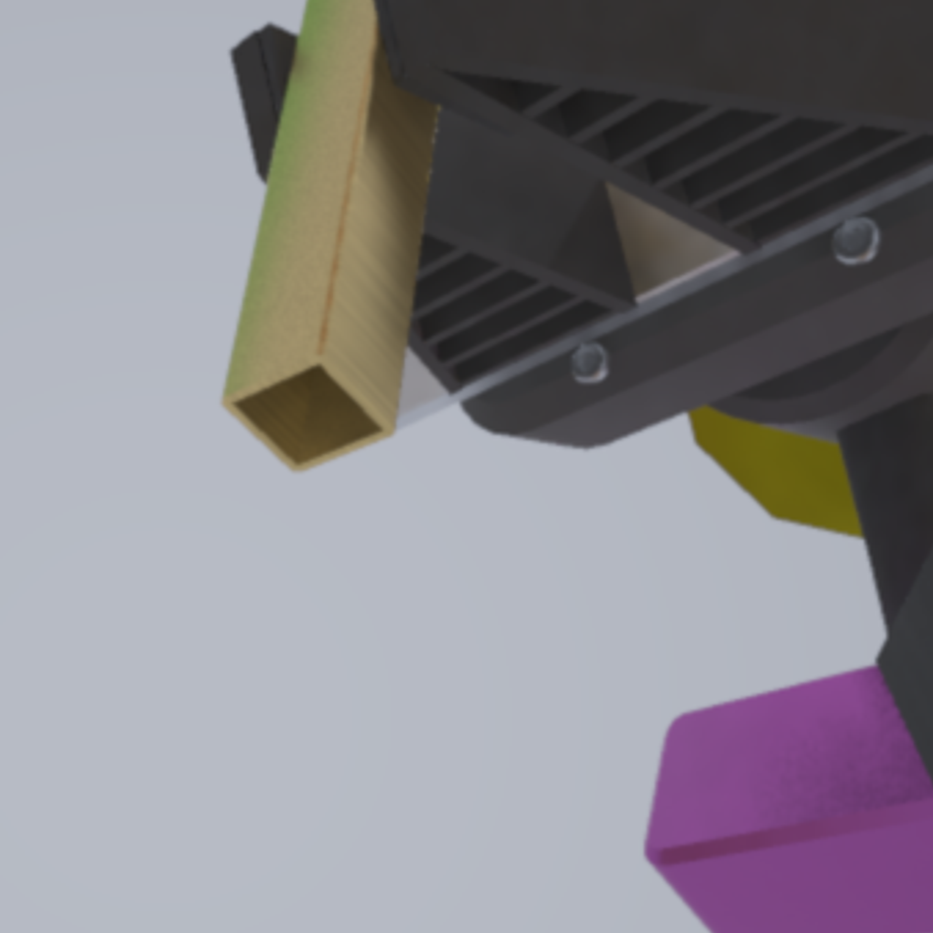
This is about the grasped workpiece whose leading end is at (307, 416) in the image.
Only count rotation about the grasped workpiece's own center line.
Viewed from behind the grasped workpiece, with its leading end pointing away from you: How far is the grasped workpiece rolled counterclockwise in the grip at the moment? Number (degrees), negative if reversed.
4.1
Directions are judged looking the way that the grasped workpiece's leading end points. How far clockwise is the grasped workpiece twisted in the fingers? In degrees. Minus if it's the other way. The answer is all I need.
-4.1
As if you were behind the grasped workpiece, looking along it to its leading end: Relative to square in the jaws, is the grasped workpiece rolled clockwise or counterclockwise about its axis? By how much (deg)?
counterclockwise, 4.1°
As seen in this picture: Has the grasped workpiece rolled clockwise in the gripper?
yes
